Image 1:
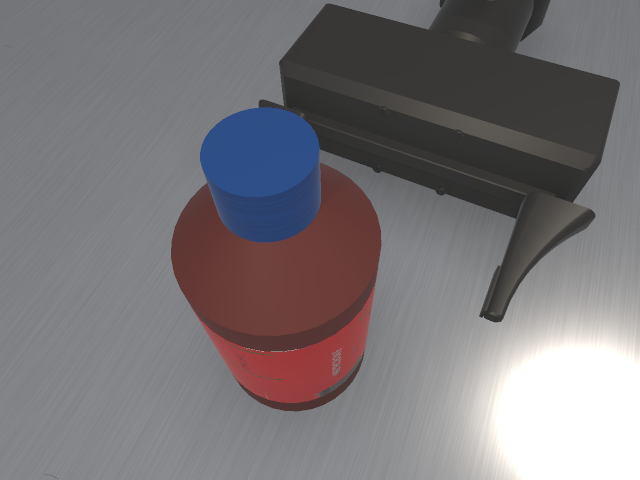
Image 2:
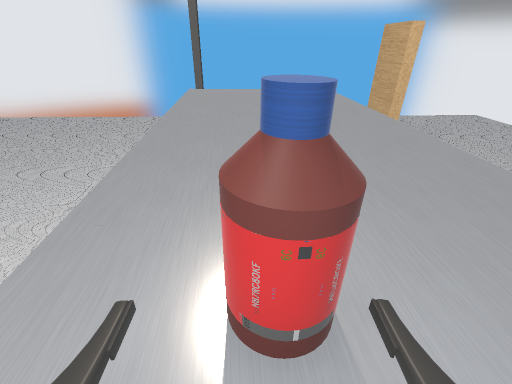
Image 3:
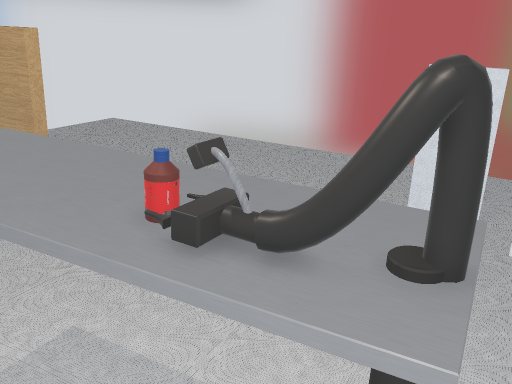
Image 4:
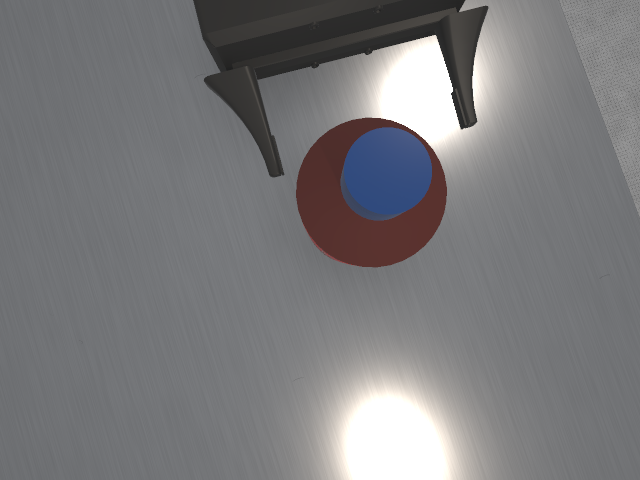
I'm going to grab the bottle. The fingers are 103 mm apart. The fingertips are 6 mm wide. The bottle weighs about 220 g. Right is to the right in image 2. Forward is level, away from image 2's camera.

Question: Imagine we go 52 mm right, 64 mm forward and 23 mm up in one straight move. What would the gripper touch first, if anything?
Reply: The bottle
